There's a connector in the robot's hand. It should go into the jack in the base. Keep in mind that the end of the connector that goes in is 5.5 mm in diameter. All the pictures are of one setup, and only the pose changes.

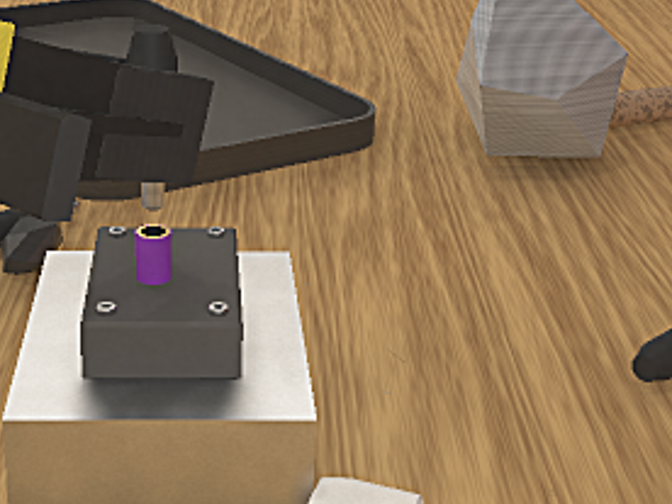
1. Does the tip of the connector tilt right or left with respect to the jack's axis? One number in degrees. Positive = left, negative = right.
0
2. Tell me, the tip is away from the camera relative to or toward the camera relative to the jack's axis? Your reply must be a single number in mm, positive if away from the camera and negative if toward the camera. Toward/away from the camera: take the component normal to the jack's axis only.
0
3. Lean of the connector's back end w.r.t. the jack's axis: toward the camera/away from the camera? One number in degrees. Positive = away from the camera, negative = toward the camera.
0
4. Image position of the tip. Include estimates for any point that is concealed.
(153, 207)
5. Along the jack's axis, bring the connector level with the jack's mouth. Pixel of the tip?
(153, 231)

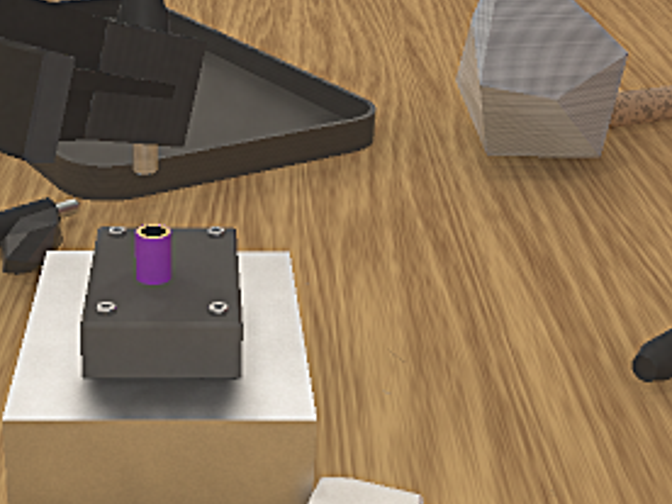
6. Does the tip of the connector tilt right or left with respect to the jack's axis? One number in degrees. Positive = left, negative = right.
0
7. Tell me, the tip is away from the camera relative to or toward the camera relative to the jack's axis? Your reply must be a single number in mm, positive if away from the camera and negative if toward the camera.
-2
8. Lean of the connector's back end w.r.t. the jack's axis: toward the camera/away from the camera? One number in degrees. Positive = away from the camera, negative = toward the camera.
0
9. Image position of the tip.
(144, 172)
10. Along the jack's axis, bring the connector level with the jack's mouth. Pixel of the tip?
(145, 234)
